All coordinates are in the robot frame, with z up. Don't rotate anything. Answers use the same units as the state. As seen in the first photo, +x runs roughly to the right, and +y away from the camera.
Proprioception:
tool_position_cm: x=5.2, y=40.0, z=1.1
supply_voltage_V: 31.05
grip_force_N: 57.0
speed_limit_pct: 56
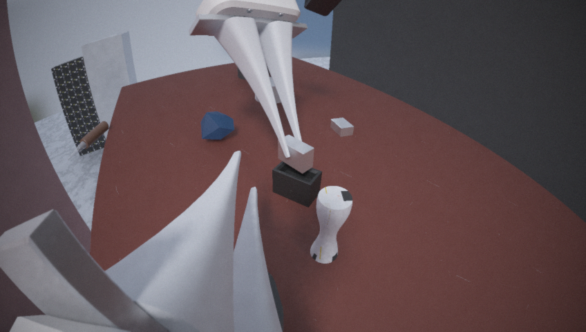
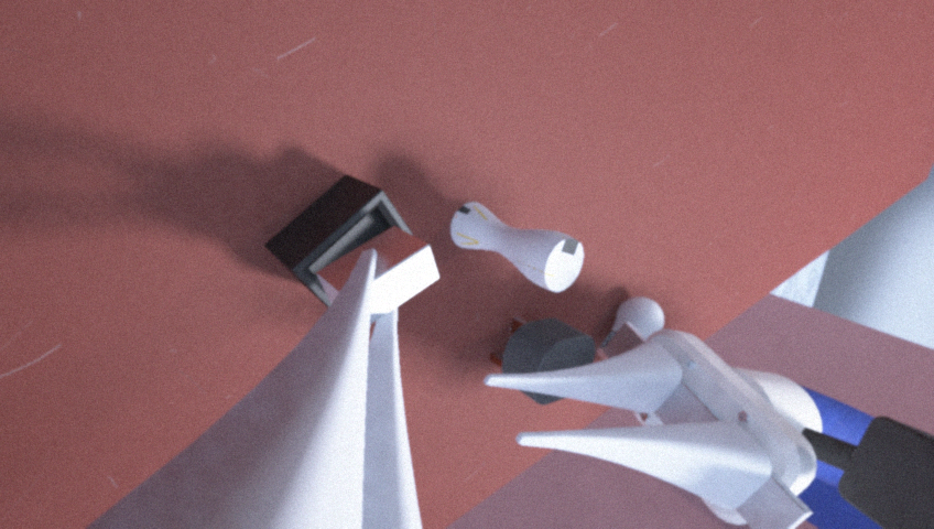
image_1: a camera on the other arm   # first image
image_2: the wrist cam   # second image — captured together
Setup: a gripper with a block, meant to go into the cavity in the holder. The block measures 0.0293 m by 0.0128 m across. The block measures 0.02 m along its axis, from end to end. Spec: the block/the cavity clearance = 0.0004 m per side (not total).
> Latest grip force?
57.0 N
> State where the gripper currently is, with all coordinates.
x=5.2, y=40.0, z=1.1
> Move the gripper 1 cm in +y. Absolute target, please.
x=5.2, y=41.0, z=1.1
